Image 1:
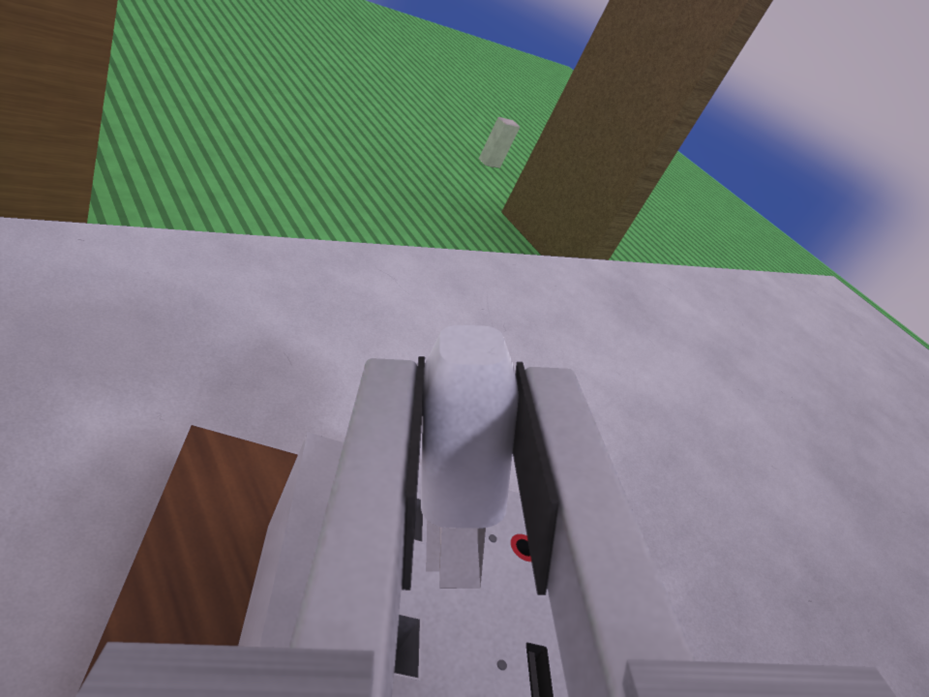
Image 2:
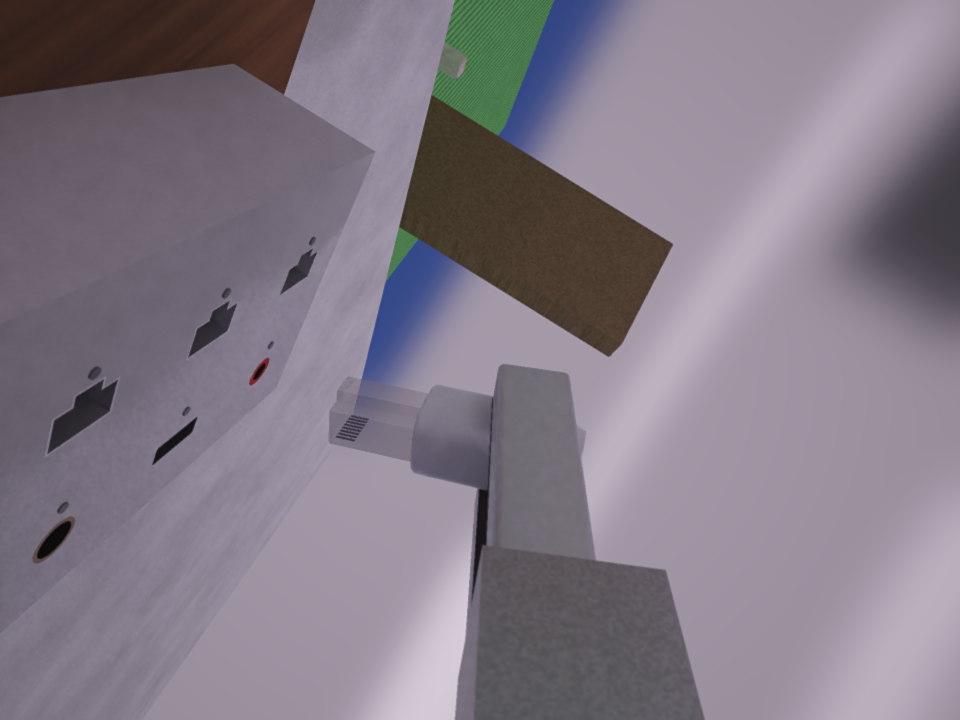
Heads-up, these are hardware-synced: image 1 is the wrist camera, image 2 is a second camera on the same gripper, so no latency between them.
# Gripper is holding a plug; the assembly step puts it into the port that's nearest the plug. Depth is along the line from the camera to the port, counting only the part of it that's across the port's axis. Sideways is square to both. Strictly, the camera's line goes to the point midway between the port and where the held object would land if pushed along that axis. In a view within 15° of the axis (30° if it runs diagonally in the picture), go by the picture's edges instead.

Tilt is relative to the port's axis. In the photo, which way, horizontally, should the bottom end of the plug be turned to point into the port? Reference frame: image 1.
Left

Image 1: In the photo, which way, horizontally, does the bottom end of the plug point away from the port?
Right

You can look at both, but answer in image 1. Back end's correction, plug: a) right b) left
a
